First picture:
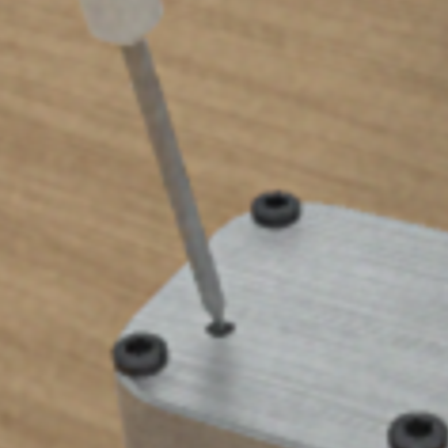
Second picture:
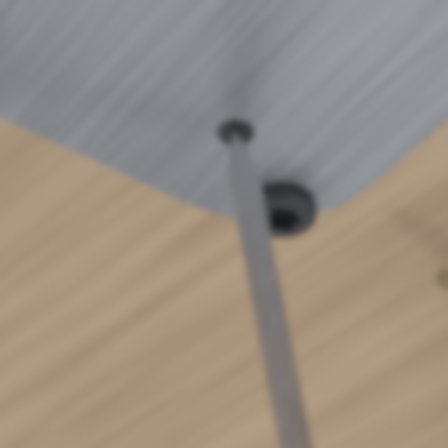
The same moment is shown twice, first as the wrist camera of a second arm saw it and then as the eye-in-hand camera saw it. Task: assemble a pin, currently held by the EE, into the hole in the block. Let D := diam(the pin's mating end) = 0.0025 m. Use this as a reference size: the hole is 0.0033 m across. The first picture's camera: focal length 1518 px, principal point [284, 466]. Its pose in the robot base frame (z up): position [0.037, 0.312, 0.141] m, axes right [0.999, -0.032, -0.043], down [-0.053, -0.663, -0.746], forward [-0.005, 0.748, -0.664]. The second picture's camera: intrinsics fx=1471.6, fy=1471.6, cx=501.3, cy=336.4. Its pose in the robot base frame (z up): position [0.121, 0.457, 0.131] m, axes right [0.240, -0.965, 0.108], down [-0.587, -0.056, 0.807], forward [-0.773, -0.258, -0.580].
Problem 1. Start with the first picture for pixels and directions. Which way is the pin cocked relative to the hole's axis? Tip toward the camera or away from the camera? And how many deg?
Away, 9°

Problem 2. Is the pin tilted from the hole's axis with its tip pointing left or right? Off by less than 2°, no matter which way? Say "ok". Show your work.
Tip at [221, 327]
30 mm back along its center line: [154, 111]
If it were straight, that would be at [199, 76]
The difference has a component of 47.4 px left
At about 10.46 px/mm, that's 47.4 / 10.46 = 4.5 mm
Its rear end leans asin(4.5 / 30) = 9° that way, so its tip points right
Final answer: Right
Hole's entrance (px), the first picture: [220, 328]
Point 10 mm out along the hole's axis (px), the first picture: [213, 252]
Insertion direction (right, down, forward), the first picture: [0.04, 0.75, 0.66]
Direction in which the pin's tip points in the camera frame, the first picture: [0.18, 0.61, 0.77]
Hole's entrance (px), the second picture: [235, 132]
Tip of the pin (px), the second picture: [235, 133]
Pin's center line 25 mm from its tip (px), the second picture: [286, 399]
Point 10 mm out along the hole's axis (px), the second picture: [235, 223]
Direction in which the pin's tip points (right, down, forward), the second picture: [-0.23, -0.88, 0.41]
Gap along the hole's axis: 0.2 mm
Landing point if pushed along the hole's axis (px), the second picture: [235, 131]
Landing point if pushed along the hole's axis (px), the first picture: [221, 328]
